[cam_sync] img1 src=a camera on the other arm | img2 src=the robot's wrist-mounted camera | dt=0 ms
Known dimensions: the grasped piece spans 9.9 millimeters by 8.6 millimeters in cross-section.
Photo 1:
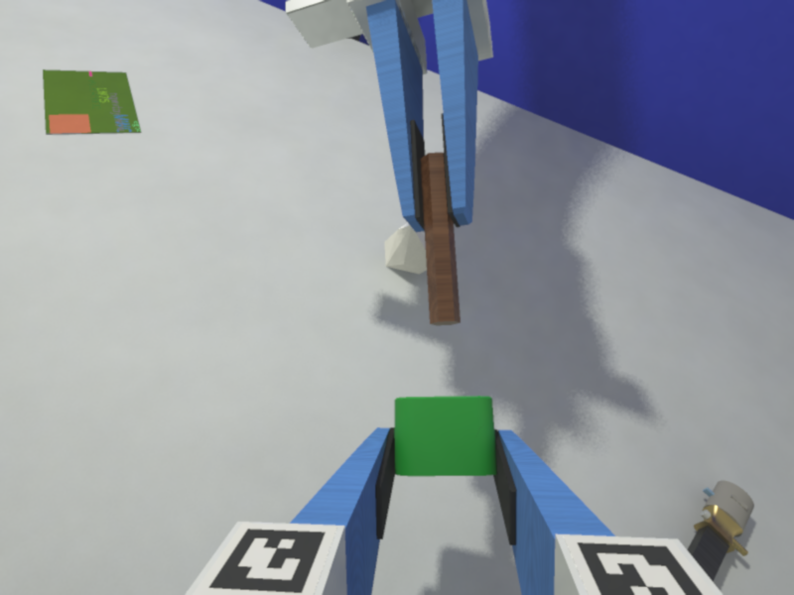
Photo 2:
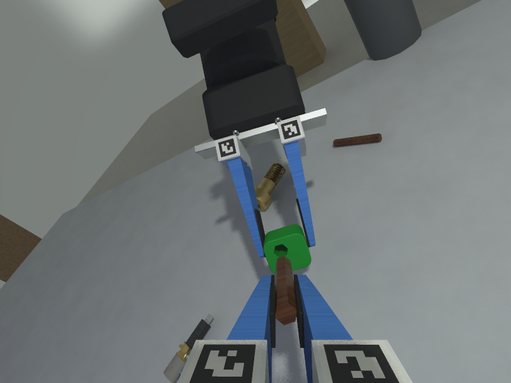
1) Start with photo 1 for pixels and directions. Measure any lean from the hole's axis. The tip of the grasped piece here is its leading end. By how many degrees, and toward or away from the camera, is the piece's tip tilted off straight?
4.2 degrees, away from the camera.

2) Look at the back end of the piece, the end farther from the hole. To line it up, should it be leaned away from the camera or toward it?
Away

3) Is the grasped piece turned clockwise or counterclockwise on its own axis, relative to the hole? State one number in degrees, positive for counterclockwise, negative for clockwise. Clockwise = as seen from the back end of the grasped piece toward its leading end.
+1.6

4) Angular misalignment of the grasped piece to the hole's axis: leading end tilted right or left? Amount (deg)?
1.2° right
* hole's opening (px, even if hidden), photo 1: (453, 397)
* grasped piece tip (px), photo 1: (445, 323)
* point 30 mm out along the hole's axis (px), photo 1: (449, 303)
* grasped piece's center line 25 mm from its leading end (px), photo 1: (440, 248)
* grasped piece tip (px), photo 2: (283, 263)
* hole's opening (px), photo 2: (280, 250)
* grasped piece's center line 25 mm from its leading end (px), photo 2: (284, 280)
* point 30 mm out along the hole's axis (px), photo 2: (281, 270)
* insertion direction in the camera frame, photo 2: [0.08, -0.19, 0.98]
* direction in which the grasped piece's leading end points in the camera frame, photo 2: [0.08, -0.11, 0.99]
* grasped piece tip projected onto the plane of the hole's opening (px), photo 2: (282, 248)
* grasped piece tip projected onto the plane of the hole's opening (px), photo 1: (448, 397)

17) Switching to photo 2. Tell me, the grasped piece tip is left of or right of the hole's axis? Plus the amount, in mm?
1.3 mm right
